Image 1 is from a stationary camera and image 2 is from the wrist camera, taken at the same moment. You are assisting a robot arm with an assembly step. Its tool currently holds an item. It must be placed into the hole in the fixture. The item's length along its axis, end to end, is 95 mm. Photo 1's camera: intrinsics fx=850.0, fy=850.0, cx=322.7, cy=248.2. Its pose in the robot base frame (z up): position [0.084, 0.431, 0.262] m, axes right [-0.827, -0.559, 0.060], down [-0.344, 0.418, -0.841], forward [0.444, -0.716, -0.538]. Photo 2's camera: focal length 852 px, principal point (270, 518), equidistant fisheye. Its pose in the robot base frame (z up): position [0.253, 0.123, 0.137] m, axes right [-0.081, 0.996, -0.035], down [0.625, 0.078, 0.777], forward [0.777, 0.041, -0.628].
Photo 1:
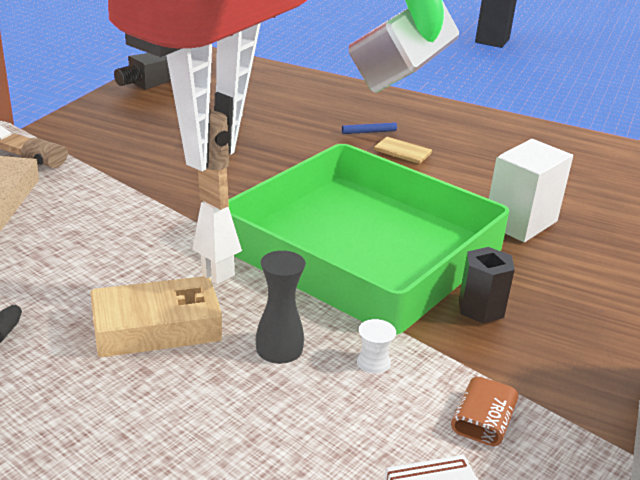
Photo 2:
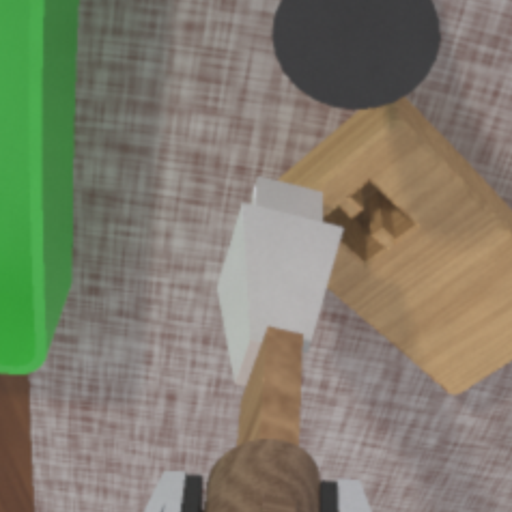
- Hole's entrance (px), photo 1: (190, 295)
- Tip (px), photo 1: (218, 275)
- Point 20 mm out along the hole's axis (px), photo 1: (189, 265)
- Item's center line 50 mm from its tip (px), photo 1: (213, 196)
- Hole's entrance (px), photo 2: (367, 224)
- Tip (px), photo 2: (281, 208)
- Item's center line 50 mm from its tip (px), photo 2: (269, 386)
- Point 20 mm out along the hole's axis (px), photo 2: (373, 278)
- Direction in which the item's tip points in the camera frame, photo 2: [0.05, -0.81, 0.58]
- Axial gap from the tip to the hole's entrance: 5.6 mm
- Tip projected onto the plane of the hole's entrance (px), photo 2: (282, 195)
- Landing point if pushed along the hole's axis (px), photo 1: (218, 283)
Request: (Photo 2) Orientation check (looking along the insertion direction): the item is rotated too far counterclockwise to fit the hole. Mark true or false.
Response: True
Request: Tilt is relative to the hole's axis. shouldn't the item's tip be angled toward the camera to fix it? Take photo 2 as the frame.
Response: no
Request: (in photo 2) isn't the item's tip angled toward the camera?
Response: yes
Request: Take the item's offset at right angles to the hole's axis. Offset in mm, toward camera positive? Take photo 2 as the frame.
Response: 7.7 mm
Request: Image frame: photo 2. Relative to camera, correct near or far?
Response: Far
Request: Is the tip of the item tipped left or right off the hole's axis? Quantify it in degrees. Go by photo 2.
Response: Right, 0.9°
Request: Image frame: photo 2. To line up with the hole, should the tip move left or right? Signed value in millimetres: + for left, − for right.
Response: -17.4
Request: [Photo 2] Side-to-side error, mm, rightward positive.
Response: -17.4 mm
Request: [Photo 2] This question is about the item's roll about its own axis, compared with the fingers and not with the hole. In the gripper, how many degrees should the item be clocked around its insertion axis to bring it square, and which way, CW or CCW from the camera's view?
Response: 13.0° CCW
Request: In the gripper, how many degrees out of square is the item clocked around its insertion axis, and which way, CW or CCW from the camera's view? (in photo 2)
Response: 13.0° CW
